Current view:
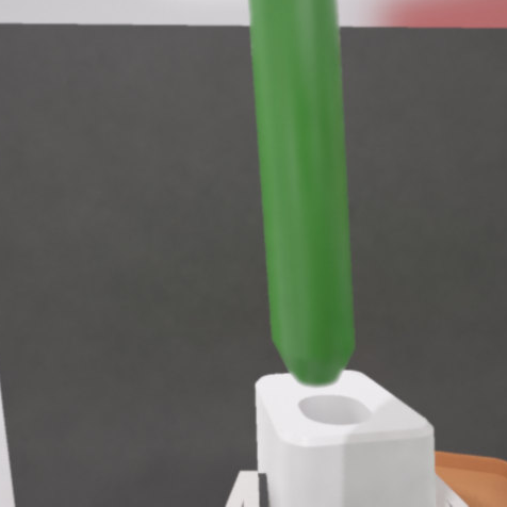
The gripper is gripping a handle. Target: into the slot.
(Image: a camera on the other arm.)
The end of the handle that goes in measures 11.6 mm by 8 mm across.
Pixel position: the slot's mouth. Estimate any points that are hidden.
(333,408)
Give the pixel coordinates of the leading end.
(313,374)
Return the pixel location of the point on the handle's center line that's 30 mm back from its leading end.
(297,108)
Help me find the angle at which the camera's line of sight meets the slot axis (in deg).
71°
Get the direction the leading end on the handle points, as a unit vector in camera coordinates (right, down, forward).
[0.08, 0.99, 0.11]
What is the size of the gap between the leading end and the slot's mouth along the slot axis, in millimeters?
15.8 mm
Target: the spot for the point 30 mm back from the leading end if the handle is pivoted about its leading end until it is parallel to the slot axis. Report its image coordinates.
(305,115)
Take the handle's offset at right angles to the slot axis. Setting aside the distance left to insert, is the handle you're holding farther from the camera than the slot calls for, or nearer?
Nearer
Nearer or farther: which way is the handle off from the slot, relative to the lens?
Nearer
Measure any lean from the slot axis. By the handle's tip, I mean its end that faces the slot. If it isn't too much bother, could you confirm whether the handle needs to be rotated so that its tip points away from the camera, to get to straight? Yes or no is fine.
No
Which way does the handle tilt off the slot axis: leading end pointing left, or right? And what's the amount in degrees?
Right, 1°
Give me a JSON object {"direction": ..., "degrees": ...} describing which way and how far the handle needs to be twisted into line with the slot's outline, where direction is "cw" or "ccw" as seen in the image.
{"direction": "cw", "degrees": 6}
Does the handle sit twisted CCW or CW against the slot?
It sits twisted 6° CCW.
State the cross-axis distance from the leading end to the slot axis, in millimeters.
34.0 mm
